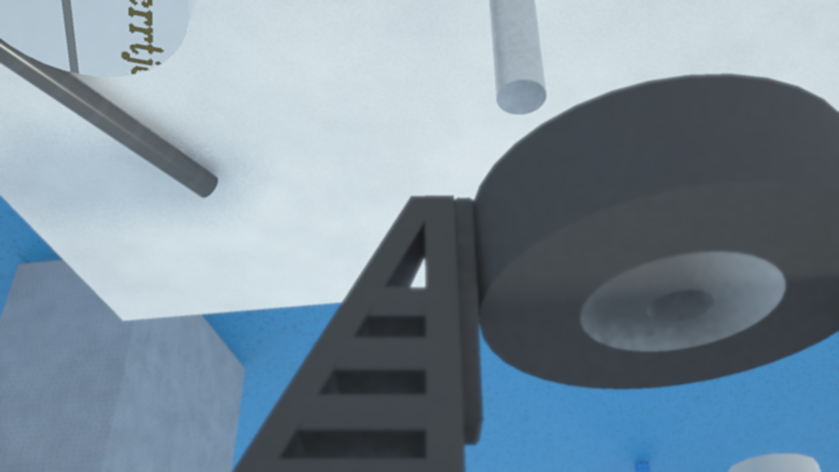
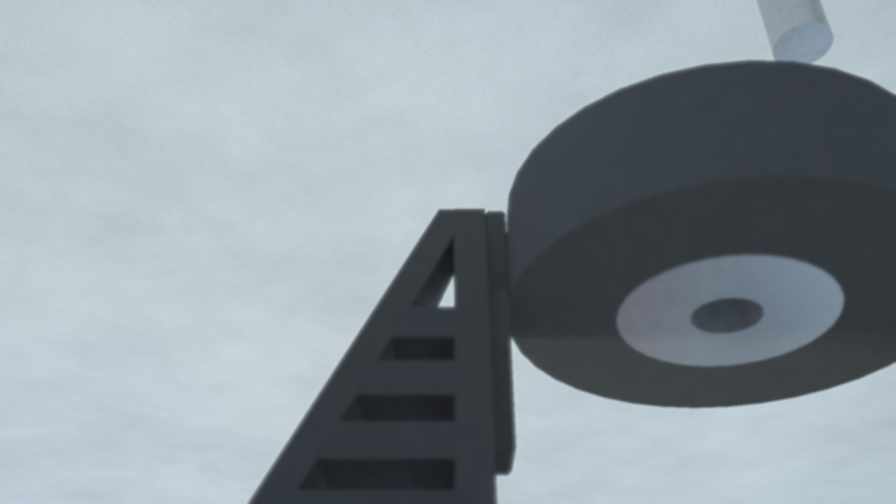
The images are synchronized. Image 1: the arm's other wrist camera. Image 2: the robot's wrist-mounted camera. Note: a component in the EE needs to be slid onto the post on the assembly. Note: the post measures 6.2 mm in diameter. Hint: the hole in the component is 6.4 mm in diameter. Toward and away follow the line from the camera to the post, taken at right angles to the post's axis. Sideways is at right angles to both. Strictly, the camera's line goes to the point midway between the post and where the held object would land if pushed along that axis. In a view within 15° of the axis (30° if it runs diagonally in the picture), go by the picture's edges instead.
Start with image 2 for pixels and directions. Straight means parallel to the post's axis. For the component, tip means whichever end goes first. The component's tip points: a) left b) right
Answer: b
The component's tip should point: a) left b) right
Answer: a
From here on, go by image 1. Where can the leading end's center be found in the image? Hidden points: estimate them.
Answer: (654, 203)
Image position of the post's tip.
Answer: (521, 97)
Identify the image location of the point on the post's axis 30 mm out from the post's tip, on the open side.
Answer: (542, 309)
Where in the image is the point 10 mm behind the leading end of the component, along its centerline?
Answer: (674, 283)
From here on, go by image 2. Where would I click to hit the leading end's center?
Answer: (708, 205)
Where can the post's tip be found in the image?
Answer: (802, 45)
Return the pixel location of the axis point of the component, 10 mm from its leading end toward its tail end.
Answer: (722, 291)
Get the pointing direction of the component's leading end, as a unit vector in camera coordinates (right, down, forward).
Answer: [0.04, -0.82, 0.57]
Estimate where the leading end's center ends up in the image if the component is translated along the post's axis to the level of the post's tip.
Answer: (679, 69)
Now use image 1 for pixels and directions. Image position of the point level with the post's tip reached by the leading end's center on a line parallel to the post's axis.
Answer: (628, 77)
